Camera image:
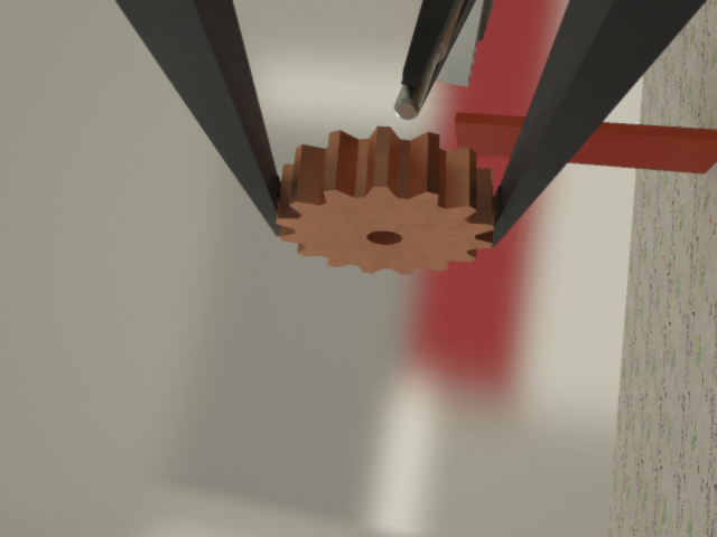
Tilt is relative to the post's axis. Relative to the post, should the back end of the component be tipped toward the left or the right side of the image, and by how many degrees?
Toward the left side, 15 degrees
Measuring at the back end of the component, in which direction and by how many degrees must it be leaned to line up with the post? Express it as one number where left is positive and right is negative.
+15°
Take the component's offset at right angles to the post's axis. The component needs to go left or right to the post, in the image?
Left
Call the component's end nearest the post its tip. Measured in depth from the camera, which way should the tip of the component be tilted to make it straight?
Away from the camera
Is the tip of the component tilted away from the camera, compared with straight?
No
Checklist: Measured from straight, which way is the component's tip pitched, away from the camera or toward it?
The tip is pitched 17° toward the camera.
